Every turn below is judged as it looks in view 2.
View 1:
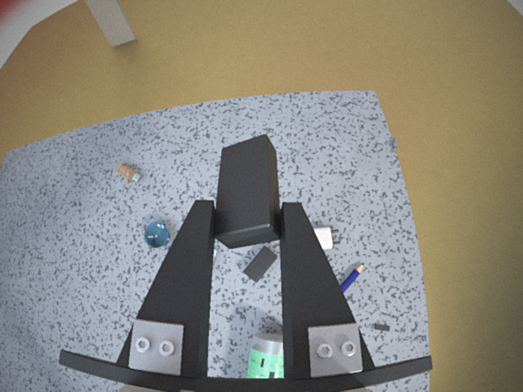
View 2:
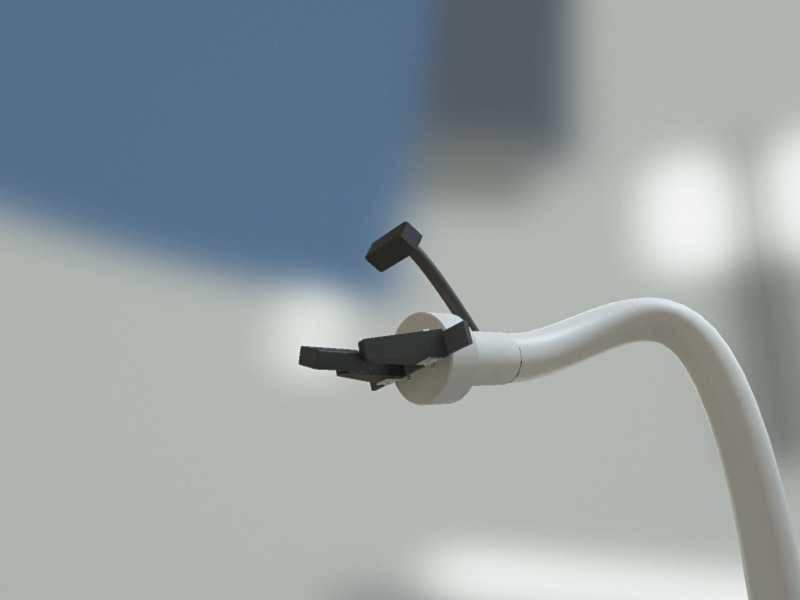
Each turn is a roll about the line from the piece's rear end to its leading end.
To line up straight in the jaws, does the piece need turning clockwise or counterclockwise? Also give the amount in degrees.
Counterclockwise, 27 degrees
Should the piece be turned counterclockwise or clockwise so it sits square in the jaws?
Counterclockwise
